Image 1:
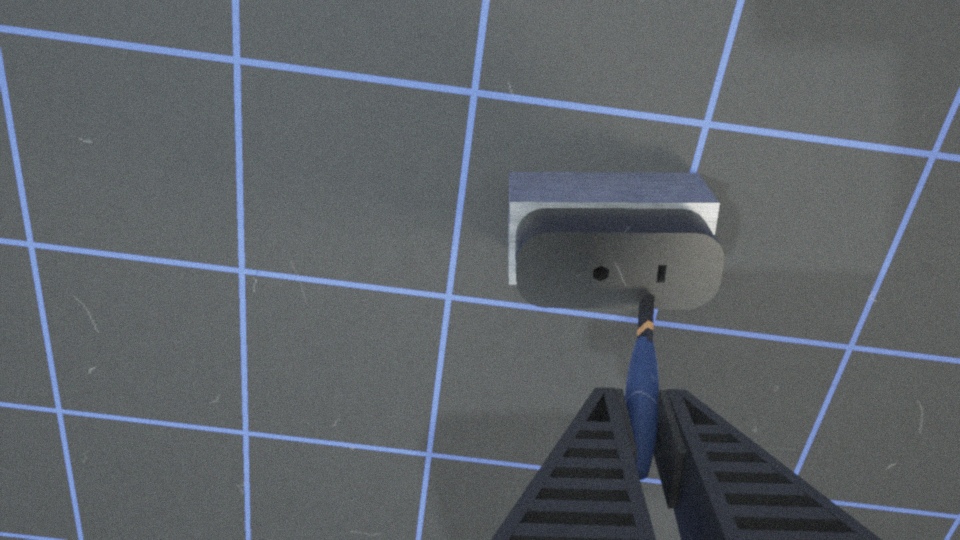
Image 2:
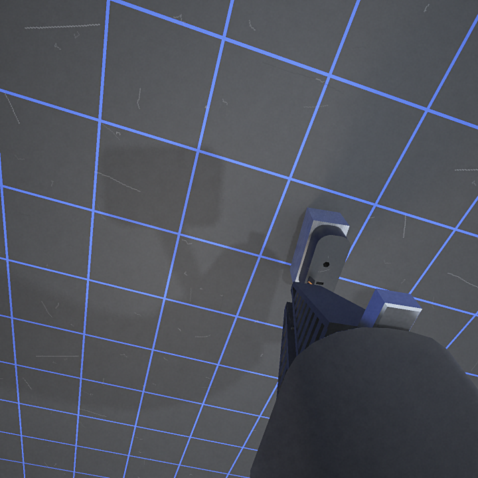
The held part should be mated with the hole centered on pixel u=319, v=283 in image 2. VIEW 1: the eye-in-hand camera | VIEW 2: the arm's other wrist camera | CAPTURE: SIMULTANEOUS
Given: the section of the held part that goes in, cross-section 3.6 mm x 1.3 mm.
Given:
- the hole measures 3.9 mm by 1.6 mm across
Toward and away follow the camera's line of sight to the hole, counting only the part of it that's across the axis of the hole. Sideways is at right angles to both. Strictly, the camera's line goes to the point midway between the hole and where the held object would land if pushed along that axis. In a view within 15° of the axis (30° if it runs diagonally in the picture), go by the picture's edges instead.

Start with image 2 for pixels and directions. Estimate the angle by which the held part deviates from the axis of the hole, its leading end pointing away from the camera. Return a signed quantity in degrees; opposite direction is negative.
18.3
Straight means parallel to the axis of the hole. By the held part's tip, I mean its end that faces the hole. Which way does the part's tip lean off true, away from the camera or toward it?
Away
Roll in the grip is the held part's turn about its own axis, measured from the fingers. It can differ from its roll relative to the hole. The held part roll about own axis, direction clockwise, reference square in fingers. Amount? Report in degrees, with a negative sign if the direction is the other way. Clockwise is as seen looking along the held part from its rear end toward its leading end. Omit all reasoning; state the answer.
25.2
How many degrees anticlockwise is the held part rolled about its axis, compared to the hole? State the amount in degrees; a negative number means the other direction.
-27.8
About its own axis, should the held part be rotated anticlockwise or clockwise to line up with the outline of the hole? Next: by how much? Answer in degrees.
anticlockwise, 27.8°
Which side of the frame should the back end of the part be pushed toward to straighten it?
Right
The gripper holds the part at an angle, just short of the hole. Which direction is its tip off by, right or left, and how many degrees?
Right, 10.9 degrees
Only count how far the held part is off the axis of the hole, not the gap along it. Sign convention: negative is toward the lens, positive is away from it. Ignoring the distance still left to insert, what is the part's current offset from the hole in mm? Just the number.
-5.0
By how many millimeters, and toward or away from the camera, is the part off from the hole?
5.0 mm toward the camera.
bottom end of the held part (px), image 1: [646, 298]
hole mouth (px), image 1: [661, 274]
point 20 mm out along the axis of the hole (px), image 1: [683, 326]
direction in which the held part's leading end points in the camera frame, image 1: [0.19, -0.71, 0.68]
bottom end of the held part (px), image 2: [311, 278]
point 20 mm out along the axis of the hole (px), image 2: [328, 307]
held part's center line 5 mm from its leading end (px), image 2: [310, 282]
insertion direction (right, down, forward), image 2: [0.03, -0.46, 0.89]
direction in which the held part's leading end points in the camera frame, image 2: [0.32, -0.23, 0.92]
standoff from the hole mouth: 0.8 mm
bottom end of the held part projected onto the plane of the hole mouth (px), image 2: [311, 278]
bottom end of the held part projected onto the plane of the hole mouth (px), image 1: [646, 297]
